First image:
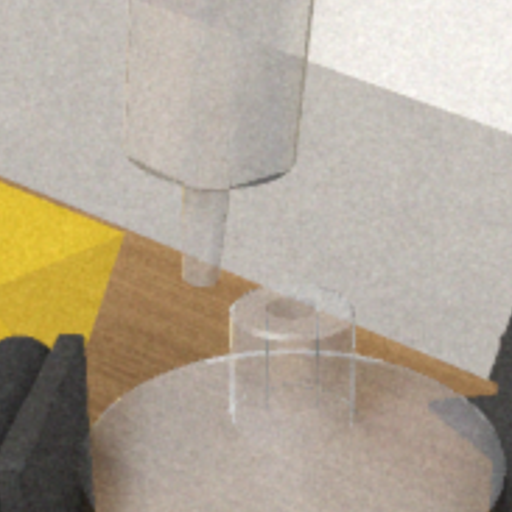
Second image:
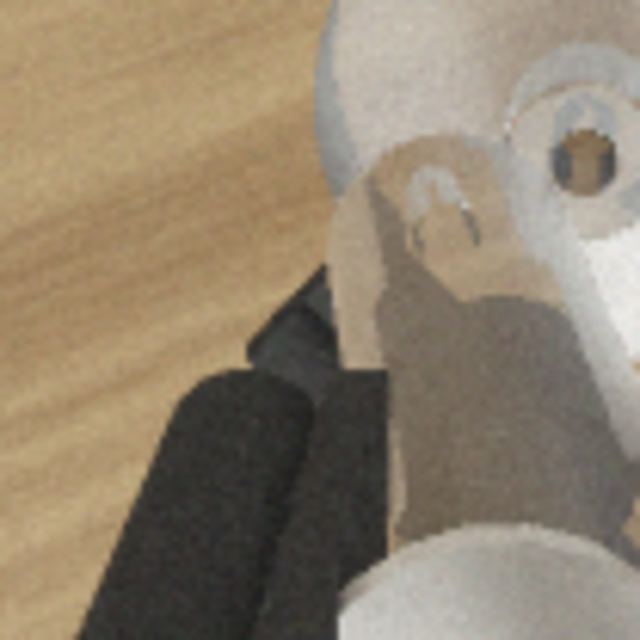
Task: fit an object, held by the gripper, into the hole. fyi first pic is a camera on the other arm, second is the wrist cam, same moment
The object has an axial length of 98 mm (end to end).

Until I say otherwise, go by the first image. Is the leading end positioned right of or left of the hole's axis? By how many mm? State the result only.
Left, 8 mm
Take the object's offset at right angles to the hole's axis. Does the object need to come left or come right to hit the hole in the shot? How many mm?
Right, 8 mm
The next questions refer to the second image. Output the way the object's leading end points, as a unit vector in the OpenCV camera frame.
[-0.15, -0.29, 0.94]
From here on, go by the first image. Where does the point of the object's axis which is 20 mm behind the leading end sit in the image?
x=216, y=60
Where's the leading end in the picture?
x=200, y=277
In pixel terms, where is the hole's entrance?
x=292, y=307
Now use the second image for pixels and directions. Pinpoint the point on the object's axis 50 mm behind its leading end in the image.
x=522, y=502
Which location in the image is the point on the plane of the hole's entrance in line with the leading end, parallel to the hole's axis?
x=433, y=189
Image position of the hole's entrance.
x=584, y=163
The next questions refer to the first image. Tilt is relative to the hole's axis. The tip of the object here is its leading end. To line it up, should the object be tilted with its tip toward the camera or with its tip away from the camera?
Tilt it 6.3° with its tip toward the camera.
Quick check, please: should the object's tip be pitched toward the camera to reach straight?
Yes
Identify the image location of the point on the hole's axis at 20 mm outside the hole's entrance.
x=292, y=73
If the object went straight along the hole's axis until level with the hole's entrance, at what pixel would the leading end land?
x=200, y=281
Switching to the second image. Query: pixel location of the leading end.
x=433, y=191
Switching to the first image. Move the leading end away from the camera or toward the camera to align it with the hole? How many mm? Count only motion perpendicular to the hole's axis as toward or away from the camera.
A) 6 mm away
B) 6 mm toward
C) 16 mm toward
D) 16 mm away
B
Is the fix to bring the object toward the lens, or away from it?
Toward the lens, 6 mm.
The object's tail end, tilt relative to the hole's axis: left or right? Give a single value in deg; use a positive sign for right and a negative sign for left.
5.4
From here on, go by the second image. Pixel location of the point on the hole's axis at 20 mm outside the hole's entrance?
x=579, y=261
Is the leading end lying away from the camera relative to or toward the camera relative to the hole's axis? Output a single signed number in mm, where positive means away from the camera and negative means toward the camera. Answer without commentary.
3
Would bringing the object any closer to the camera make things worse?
No
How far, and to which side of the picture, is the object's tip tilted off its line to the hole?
8.3° to the left
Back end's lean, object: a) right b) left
a
